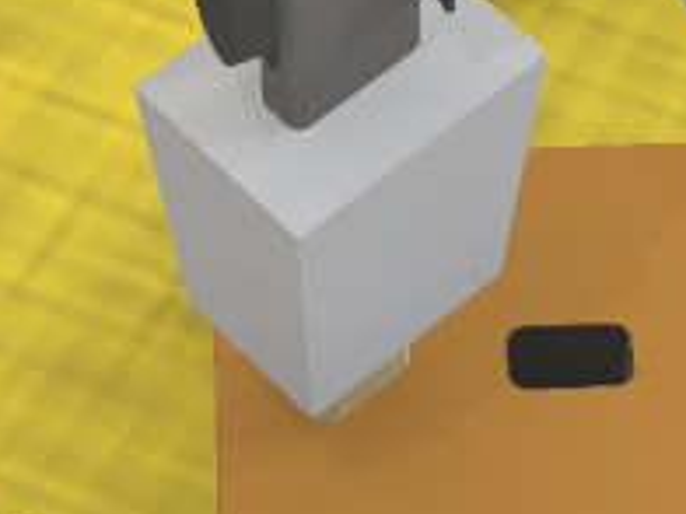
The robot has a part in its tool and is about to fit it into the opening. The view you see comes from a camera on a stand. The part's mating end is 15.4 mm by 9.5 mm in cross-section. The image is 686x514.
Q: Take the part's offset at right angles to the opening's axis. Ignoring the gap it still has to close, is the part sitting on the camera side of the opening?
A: Yes

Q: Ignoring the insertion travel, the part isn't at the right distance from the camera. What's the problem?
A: It's too close to the camera.

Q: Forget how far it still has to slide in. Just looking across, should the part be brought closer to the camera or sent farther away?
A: farther away

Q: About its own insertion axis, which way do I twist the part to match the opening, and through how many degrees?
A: Clockwise, through 39.8 degrees.

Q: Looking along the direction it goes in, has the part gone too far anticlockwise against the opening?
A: Yes

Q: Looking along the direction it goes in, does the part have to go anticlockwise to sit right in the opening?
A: No

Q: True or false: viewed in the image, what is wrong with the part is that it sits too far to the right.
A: False

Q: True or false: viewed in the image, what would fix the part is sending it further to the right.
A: True

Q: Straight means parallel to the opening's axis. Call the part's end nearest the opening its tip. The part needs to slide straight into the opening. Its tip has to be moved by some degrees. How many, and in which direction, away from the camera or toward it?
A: 6.9 degrees, toward the camera.
